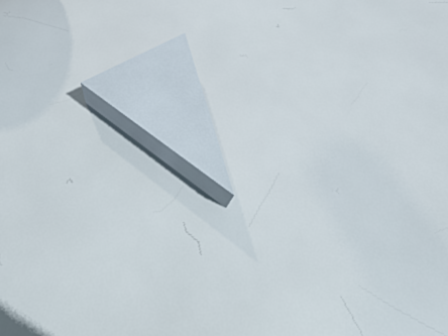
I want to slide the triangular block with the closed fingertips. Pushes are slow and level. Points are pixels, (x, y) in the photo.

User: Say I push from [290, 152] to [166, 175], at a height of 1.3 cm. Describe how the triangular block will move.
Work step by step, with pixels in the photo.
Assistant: In the photo, it goes mostly left.
The center of mass is at [163, 107]. Projected to the push's height, it's at [163, 102].
The push's line passes below the center of mass.
Pushing left, below the center of mass, turns it clockwise.
Answer: It slides, and turns clockwise by about 40° (seen from above).
